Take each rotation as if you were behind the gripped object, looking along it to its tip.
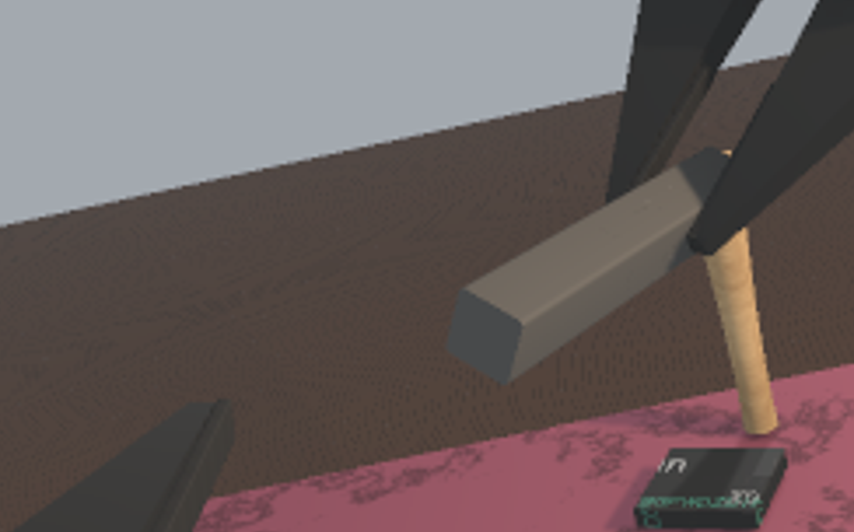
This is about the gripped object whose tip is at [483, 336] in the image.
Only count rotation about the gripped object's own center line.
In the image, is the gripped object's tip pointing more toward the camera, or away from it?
Toward

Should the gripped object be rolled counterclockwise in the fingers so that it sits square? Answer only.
No
